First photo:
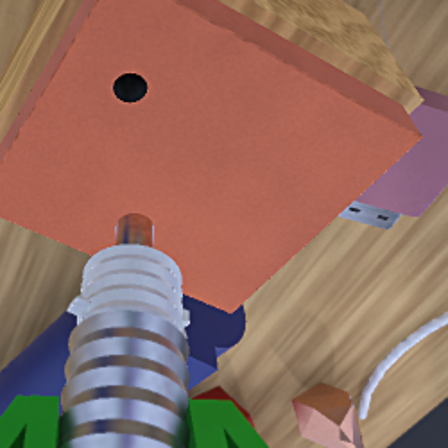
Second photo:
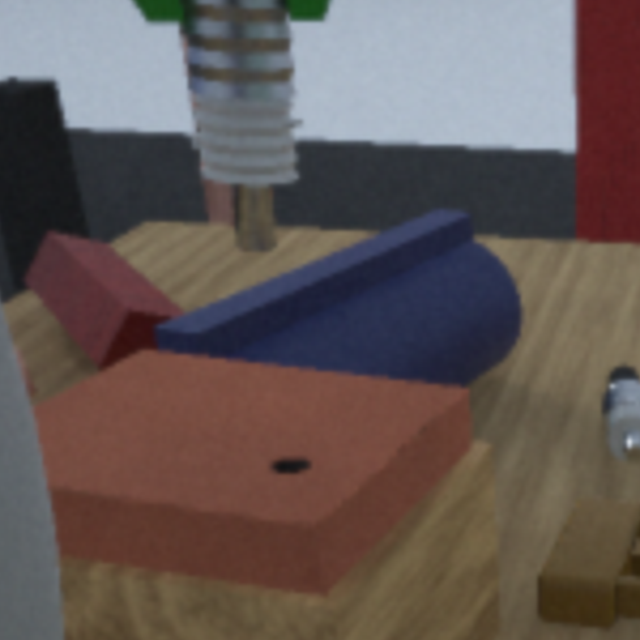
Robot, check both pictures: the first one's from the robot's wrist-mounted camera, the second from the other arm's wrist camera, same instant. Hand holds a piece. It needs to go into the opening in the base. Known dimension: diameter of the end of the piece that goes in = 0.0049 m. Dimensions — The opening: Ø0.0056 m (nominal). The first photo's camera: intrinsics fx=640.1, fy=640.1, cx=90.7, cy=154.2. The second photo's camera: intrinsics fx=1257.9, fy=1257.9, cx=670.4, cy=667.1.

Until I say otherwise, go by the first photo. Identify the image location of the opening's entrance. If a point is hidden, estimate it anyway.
[130, 88]

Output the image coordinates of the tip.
[135, 226]

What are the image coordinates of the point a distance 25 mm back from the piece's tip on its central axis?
[125, 402]

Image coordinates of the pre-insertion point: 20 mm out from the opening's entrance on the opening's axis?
[131, 163]

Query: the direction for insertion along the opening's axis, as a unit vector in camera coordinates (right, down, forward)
[0.04, -0.60, 0.80]

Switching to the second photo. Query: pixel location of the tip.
[257, 248]

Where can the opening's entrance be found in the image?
[290, 465]

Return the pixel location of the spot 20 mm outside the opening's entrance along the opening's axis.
[271, 325]

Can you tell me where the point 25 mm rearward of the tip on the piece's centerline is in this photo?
[238, 35]

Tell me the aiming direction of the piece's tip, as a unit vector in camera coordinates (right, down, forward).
[-0.08, 0.85, 0.52]

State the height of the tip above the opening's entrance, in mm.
29.2 mm

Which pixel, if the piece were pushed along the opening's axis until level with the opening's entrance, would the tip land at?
[286, 457]

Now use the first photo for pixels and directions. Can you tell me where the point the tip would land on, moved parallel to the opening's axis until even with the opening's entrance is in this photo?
[132, 104]

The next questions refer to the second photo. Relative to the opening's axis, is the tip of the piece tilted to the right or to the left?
Left

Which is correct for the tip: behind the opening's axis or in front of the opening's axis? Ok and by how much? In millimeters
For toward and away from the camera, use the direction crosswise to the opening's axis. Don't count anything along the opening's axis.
Behind, 3.2 mm
